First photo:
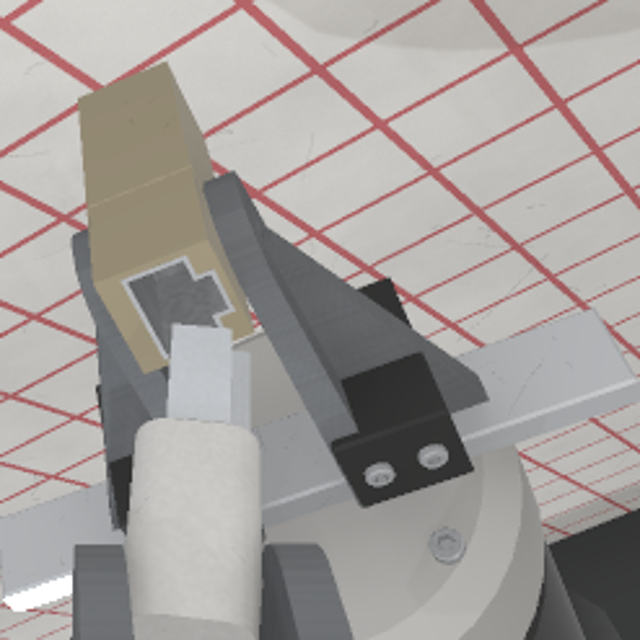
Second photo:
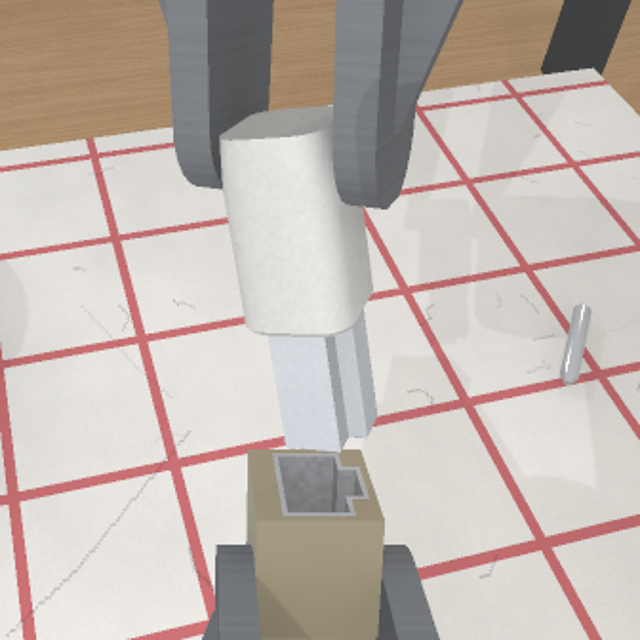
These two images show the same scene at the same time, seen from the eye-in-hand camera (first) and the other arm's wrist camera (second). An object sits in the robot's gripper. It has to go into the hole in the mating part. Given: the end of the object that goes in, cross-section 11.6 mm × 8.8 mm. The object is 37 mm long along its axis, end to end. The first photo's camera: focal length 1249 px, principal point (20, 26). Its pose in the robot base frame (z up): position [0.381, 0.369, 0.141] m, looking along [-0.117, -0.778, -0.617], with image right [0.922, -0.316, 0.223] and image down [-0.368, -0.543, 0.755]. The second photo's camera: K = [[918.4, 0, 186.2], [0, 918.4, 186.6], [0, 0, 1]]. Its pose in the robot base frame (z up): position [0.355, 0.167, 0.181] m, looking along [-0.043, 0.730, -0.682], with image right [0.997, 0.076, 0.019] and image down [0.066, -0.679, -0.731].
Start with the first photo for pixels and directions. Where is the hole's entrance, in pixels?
(175, 308)
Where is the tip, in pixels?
(199, 361)
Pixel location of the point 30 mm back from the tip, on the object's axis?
(191, 591)
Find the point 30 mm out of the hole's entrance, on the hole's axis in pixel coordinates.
(208, 498)
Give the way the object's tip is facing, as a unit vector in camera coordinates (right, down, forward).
[0.15, -0.50, 0.85]
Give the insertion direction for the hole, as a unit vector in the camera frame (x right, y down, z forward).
[0.00, -0.43, 0.90]
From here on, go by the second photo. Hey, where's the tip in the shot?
(327, 424)
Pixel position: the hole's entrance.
(312, 483)
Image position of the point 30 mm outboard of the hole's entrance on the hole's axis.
(321, 253)
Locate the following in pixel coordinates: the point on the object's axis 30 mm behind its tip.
(292, 187)
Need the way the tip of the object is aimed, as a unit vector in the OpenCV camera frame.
[0.17, 0.95, 0.26]
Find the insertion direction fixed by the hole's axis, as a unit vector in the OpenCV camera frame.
[0.00, 0.97, 0.26]
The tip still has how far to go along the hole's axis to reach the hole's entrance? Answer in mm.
8.8 mm
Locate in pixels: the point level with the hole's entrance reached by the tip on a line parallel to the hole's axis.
(324, 489)
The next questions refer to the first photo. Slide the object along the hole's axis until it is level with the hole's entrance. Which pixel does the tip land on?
(190, 313)
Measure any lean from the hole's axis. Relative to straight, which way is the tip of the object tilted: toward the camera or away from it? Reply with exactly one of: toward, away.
toward
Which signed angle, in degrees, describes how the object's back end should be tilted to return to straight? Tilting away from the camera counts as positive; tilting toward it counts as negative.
-3°
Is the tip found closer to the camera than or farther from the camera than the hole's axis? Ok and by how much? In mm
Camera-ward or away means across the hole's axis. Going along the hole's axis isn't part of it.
Farther, 1.0 mm
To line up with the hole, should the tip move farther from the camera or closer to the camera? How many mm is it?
Closer, 1.0 mm
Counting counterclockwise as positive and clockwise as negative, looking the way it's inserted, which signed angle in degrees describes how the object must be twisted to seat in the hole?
25°
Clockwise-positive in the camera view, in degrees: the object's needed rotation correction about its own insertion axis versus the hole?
-25°
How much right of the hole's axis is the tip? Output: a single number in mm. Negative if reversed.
1.7
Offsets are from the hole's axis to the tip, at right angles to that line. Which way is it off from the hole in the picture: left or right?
Right
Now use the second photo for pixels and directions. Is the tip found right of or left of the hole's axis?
Right
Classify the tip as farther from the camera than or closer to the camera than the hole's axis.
Closer
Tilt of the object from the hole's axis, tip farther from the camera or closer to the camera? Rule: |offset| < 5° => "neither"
neither
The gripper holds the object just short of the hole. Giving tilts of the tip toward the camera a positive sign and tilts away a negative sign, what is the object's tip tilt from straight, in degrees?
-2°
